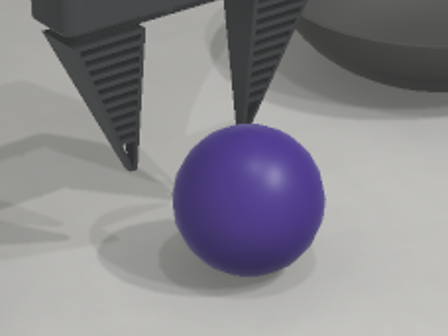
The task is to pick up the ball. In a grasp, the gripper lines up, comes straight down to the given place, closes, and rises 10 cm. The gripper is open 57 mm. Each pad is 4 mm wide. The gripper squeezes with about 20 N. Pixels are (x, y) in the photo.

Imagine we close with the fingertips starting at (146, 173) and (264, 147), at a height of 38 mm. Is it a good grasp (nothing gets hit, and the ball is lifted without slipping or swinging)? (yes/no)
no
